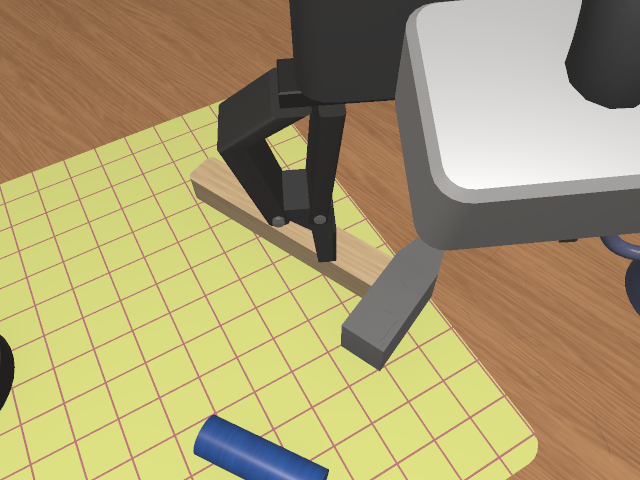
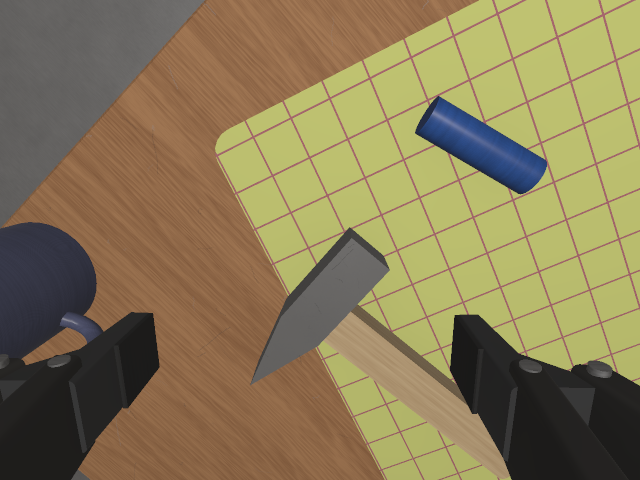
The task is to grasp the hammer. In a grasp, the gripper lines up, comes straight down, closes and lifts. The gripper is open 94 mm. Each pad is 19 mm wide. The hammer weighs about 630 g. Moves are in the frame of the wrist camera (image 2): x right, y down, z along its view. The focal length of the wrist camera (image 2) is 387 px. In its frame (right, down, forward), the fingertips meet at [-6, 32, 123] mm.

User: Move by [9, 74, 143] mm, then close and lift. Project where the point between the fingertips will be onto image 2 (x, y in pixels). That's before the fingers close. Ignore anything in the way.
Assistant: [324, 394]

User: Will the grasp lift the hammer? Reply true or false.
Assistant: false
